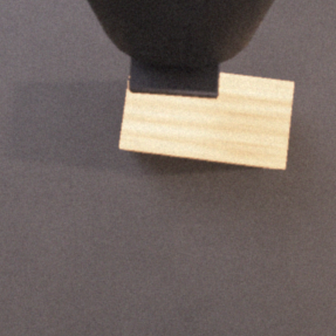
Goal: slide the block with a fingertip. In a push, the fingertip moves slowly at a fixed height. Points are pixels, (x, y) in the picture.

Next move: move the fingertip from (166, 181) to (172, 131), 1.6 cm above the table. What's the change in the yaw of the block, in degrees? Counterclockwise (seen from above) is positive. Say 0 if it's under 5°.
-26
